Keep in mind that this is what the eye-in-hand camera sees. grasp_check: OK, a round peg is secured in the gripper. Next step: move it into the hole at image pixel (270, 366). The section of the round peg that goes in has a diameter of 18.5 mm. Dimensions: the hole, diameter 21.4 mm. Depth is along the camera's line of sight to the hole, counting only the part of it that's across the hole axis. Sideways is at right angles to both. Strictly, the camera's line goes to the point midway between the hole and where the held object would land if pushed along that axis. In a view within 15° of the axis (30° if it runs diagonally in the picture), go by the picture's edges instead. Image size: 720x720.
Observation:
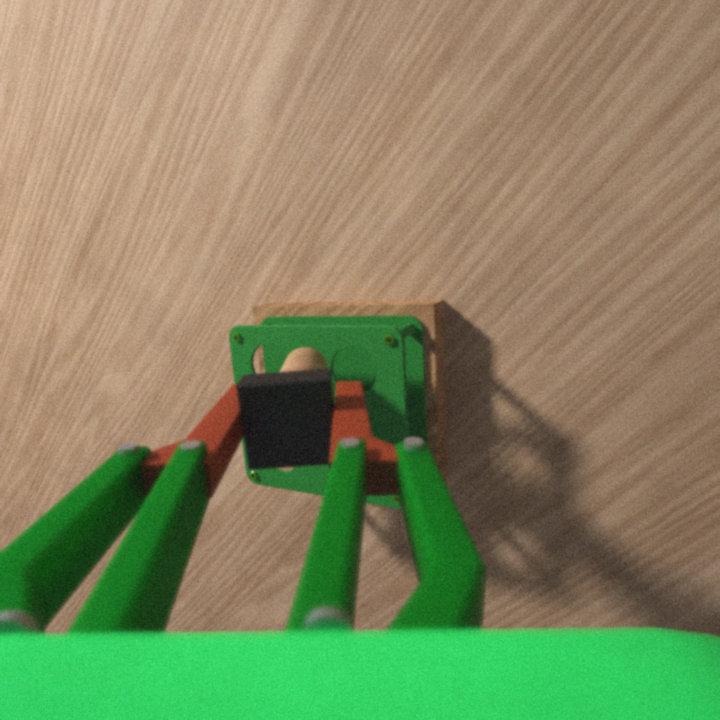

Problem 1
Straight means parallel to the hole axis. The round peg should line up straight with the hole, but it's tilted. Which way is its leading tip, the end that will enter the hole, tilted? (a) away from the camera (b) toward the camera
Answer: a
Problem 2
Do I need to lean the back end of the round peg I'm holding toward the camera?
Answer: No.
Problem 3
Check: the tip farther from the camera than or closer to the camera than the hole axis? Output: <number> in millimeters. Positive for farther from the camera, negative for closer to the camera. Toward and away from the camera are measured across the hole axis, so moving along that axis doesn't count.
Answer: -22.7
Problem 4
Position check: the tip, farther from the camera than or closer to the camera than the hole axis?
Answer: closer
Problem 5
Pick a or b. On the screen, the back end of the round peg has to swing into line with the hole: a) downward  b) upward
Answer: b
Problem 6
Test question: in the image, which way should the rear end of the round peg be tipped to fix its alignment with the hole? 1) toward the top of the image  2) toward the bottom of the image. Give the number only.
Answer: 1
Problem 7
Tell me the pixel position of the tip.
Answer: (306, 368)
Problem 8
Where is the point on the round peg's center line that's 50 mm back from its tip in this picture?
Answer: (292, 411)
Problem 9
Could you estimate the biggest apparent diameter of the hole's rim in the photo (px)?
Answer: 47 px
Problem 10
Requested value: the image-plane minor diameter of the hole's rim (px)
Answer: 37 px
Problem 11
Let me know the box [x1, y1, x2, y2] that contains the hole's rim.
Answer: [250, 343, 290, 388]
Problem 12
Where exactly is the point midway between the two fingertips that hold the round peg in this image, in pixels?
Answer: (297, 394)
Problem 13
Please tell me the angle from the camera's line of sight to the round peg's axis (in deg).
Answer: 17°
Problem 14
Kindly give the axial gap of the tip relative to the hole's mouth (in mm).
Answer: 8.0 mm
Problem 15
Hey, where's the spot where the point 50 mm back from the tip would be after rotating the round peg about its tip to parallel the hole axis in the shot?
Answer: (231, 404)
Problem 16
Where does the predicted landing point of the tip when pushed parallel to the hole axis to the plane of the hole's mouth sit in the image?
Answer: (315, 364)
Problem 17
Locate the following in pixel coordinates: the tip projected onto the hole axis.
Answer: (259, 370)
